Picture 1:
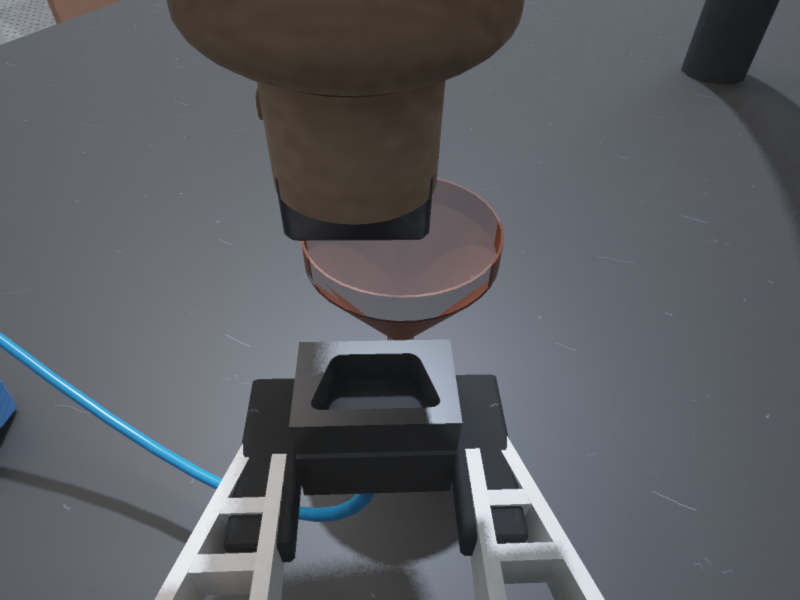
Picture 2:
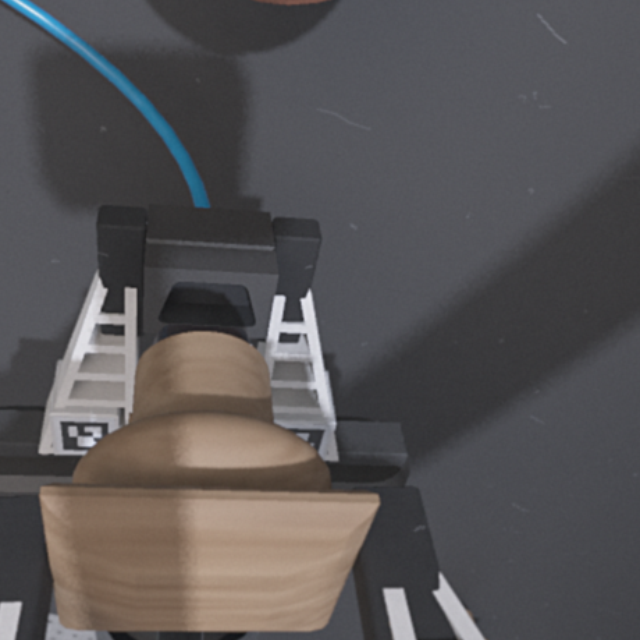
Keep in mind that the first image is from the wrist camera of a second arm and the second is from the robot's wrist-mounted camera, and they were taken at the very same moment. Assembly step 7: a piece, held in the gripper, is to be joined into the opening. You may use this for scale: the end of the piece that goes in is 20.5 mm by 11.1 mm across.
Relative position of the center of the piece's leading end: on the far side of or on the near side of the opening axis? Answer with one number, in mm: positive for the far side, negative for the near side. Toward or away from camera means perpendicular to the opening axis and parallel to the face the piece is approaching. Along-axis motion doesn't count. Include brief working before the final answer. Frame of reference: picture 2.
Picture 2: tip at (202, 348), opening at (209, 304)
Picture 1: tip at (357, 217), opening at (375, 379)
Let g be the gap along the axis, d the offset away from picture 2's camera, and s the offset to the right in picture 2
s ≈ -1.4 mm
In picture 2 it looks 7.4 mm out along the axis: 0.64 g + 0.77 d + 0.01 s = 7.4
In picture 1 it looks 23.8 mm out along the axis: 0.61 g - 0.79 d + 0.07 s = 23.8
Solving: g = 24.9 mm, d = -11.0 mm
So: -11.0

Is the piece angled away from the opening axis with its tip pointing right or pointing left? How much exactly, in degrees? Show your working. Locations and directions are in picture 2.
Tip at (202, 348)
30 mm back along its center line: (203, 493)
If it were straight, that would be at (204, 489)
The difference has a component of 0.7 px left
At about 6.88 px/mm, that's 0.7 / 6.88 = 0.1 mm
Its back end leans asin(0.1 / 30) = 0° that way
So: 0°

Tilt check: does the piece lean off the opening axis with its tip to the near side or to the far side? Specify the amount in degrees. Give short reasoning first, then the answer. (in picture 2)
Tip at (202, 348)
30 mm back along its center line: (203, 493)
If it were straight, that would be at (204, 489)
The difference has a component of 3.9 px to the far side
At about 4.08 px/mm, that's 3.9 / 4.08 = 1.0 mm
Its back end leans asin(1.0 / 30) = 2° that way, so its tip points to the near side
So: 2° to the near side
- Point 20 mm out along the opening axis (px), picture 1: (374, 292)
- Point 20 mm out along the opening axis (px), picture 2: (210, 373)
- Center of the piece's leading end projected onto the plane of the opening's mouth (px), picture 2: (201, 260)
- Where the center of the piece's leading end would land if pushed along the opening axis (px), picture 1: (362, 331)

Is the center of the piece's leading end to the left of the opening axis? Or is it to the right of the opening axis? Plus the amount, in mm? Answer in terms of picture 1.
2.1 mm left

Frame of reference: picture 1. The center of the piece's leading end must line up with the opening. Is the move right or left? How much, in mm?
2.1 mm right
